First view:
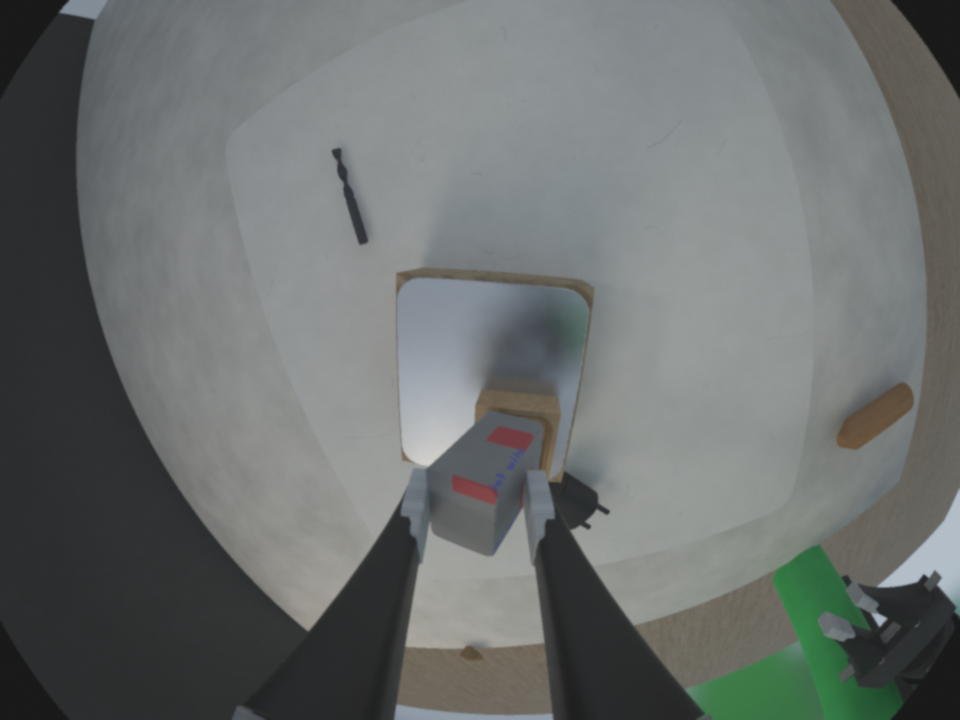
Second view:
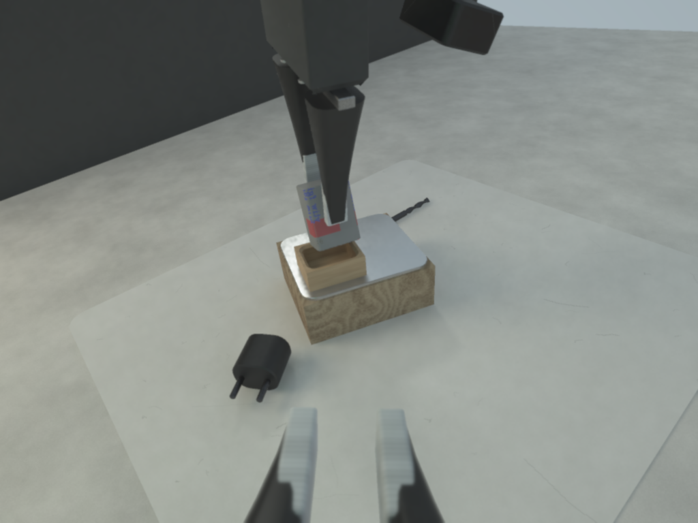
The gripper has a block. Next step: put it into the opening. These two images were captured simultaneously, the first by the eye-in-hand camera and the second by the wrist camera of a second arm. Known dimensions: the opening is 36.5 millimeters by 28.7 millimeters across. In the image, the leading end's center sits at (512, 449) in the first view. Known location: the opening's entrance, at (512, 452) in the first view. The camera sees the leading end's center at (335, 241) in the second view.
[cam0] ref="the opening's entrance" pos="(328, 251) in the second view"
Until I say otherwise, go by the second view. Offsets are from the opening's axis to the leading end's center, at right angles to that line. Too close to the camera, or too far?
Too far.

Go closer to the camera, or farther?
Closer.

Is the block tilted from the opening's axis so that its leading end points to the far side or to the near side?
Near side

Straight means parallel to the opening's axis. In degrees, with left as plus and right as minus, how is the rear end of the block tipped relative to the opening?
+5°

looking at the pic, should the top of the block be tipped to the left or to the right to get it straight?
right

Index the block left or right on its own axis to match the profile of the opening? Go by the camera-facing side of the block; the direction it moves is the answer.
Left

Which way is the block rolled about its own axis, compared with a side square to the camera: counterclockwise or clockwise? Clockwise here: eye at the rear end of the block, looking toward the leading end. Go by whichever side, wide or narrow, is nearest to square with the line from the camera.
Counterclockwise
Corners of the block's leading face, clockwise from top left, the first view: (487, 410), (543, 423), (535, 485), (485, 471)
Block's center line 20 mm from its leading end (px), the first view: (492, 474)
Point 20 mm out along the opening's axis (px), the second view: (325, 228)
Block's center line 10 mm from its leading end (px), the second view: (332, 228)
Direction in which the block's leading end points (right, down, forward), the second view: [0.20, 0.92, 0.33]
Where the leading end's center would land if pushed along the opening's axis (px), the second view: (336, 248)
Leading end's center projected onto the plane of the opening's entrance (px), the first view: (513, 441)
